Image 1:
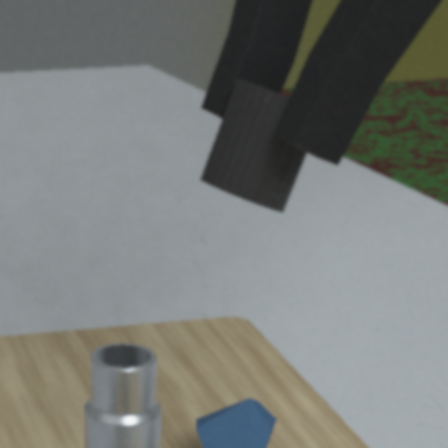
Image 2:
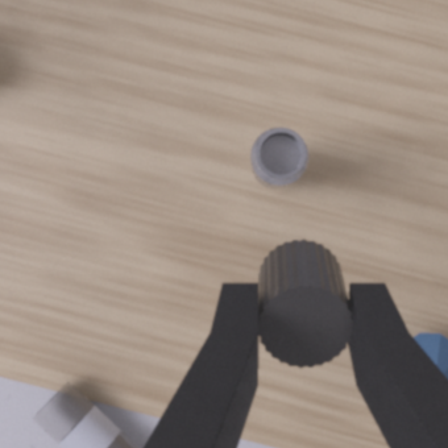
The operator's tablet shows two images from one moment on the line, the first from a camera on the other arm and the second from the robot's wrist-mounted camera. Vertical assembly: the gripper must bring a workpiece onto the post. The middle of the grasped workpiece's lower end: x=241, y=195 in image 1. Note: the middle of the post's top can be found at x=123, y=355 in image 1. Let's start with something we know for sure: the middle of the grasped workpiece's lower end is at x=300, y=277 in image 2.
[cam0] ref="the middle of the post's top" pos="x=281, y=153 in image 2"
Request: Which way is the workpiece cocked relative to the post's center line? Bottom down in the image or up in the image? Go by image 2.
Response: up

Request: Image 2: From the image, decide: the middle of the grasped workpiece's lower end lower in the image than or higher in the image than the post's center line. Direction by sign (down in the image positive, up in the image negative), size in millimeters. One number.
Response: 38.9

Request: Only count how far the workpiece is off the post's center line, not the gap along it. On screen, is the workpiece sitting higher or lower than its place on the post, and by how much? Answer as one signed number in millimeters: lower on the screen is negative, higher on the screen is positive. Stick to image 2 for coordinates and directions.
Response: -38.9 mm

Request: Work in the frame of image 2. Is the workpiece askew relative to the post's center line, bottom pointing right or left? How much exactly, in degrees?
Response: right, 1°
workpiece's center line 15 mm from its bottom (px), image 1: x=262, y=141
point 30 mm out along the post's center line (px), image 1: x=125, y=248
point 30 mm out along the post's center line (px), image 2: x=284, y=146
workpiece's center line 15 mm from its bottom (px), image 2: x=302, y=303
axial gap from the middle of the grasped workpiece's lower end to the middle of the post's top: 37.6 mm
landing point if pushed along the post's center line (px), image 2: x=293, y=264
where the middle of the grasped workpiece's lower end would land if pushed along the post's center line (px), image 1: x=232, y=325

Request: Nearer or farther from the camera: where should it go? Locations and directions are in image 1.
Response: nearer
